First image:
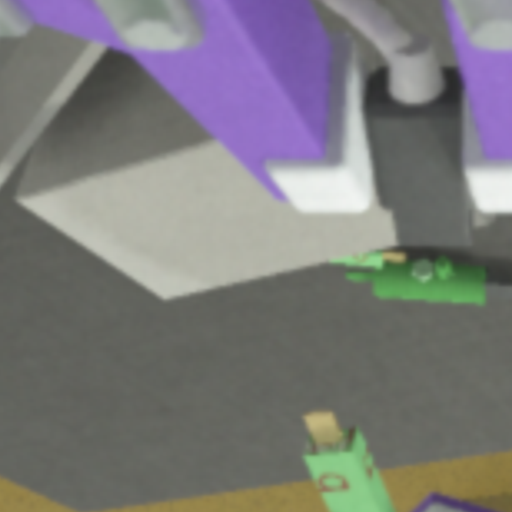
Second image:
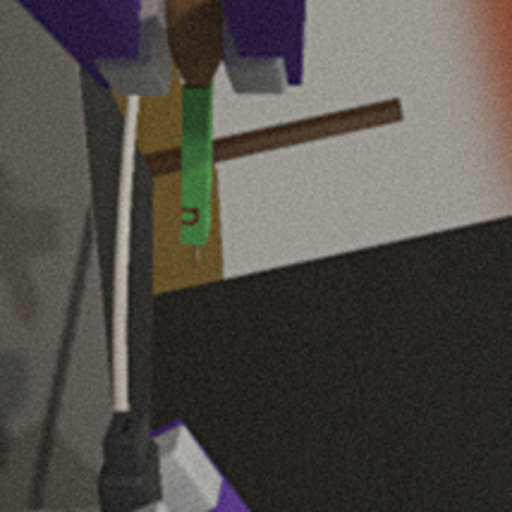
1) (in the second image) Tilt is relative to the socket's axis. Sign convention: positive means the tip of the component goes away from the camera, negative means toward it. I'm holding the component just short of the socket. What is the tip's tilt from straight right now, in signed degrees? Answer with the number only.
11

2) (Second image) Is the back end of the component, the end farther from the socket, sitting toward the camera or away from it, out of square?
Toward the camera

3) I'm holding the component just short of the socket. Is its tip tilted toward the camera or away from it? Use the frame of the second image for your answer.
Away from the camera.

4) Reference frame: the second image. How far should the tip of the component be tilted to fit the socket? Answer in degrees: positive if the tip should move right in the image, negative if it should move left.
+3°

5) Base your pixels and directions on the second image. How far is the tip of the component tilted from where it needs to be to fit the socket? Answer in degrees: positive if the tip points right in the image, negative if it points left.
-3°

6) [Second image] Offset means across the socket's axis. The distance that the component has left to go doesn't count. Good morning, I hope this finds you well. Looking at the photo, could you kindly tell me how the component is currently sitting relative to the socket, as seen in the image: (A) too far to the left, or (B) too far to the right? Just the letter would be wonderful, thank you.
B

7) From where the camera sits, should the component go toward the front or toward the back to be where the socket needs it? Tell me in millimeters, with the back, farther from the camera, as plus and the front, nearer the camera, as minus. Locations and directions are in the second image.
-14.6 mm

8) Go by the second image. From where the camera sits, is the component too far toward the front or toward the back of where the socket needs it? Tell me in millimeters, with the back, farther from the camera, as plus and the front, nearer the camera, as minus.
+14.6 mm

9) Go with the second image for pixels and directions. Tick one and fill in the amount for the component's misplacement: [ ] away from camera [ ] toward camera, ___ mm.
Away from camera, 14.6 mm
